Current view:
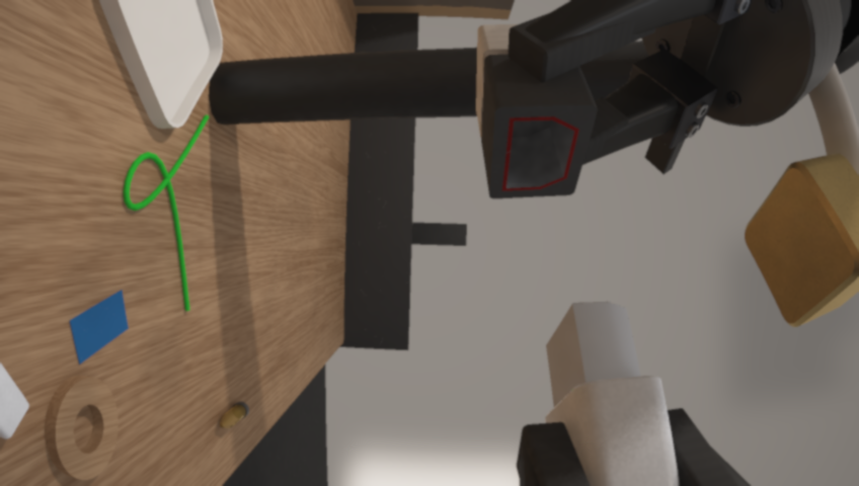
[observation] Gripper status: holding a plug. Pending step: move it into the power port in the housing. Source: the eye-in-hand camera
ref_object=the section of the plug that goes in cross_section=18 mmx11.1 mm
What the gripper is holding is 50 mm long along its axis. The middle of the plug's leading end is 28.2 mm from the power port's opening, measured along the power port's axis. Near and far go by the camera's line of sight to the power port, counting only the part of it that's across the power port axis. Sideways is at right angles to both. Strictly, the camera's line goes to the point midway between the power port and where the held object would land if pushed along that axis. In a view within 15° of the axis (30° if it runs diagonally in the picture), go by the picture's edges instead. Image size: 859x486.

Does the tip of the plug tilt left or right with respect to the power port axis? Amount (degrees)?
0°
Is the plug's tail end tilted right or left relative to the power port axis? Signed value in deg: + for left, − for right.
0
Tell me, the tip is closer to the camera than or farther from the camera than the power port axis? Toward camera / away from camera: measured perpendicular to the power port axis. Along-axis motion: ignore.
farther
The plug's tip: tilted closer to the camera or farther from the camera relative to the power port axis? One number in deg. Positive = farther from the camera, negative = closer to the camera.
1
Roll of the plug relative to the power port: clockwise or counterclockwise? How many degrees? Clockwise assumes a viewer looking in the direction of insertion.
5° clockwise
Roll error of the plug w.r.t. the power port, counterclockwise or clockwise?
clockwise
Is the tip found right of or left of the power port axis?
right
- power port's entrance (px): [539, 155]
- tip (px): [586, 323]
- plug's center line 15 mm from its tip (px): [599, 402]
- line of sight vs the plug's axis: 68°
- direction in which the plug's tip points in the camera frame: [-0.01, -0.83, 0.56]
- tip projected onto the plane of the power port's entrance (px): [559, 200]
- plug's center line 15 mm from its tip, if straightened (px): [599, 402]
